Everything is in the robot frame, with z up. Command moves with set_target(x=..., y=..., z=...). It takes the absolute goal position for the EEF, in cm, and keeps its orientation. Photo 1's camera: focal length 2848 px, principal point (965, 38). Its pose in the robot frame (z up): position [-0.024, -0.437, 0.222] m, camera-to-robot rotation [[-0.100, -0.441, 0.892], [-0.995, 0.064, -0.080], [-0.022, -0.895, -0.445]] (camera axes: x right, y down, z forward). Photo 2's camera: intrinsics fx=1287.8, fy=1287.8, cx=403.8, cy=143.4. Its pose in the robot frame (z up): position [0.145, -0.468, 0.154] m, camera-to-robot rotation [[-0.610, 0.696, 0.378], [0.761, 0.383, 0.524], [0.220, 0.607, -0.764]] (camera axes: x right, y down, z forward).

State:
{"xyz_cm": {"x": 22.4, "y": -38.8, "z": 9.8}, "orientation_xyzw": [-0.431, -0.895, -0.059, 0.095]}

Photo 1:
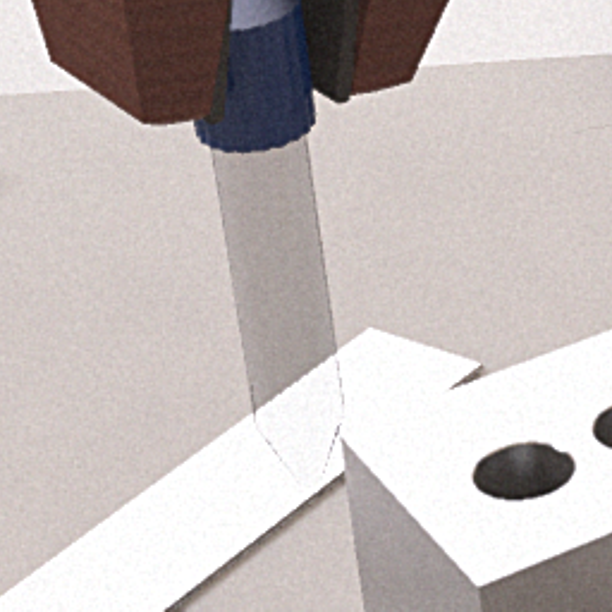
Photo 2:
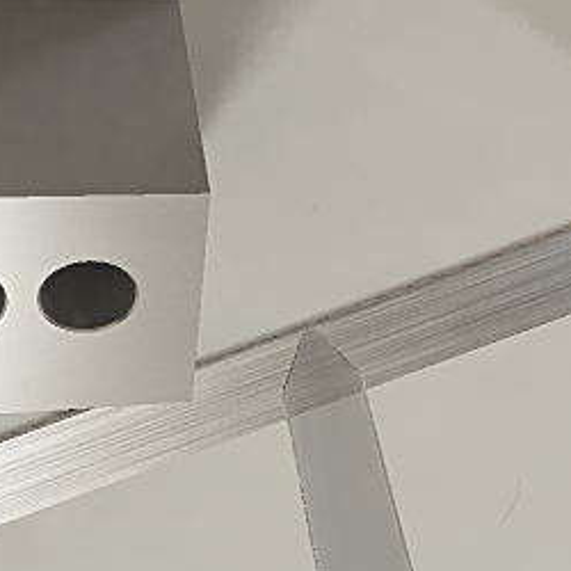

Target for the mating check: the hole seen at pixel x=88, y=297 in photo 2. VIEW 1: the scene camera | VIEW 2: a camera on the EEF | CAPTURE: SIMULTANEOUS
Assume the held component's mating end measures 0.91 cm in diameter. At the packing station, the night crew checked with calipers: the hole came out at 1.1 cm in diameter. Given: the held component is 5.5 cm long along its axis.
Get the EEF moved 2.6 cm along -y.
set_target(x=22.4, y=-41.4, z=9.8)

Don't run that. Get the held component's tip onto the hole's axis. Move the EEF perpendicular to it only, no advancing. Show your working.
Now at {"x": 22.4, "y": -38.8, "z": 9.8}
Move by {"x": 1.4, "y": -2.0, "z": 0.0}
x: 22.4 + 1.4 = 23.8
y: -38.8 - 2.0 = -40.8
z: 9.8 + 0.0 = 9.8
So: set_target(x=23.8, y=-40.8, z=9.8)

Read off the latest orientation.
[-0.431, -0.895, -0.059, 0.095]
